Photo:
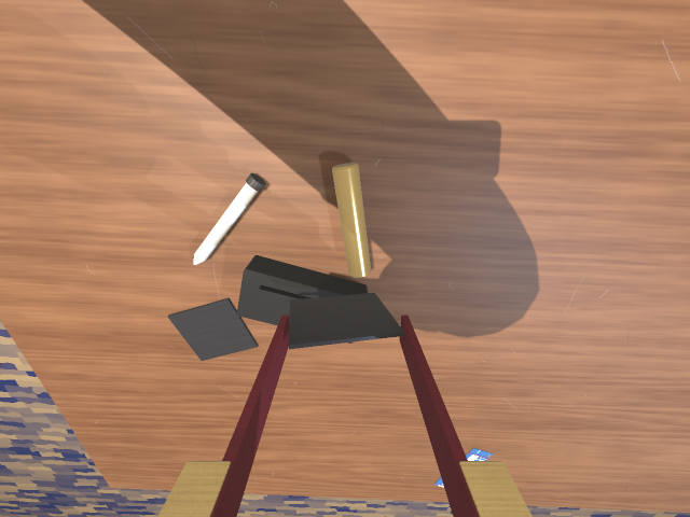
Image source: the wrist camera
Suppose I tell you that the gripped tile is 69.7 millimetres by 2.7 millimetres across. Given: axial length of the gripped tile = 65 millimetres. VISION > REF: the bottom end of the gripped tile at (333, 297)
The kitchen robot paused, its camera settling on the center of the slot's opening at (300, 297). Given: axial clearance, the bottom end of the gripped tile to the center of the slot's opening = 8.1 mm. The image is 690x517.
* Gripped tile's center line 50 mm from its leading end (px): (344, 327)
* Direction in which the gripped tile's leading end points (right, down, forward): [-0.18, -0.25, 0.95]
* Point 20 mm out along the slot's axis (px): (296, 312)
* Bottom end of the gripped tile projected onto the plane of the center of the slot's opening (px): (334, 292)
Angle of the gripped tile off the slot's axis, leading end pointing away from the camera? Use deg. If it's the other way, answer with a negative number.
13
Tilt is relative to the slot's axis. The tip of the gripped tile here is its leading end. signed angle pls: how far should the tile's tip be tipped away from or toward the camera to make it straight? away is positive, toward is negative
-13°
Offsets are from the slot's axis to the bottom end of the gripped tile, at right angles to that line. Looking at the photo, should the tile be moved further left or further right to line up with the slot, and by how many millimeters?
Further left, 26.7 mm
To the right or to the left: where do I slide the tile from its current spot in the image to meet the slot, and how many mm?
To the left, 26.7 mm
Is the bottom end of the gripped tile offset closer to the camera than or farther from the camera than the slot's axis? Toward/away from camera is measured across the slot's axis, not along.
Closer
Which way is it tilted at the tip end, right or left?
left
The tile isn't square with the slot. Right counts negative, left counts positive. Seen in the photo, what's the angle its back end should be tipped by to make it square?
9°
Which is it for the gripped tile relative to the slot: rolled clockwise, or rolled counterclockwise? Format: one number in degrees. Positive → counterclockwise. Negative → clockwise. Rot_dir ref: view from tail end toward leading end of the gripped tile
17
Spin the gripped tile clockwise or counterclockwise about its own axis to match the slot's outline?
Clockwise
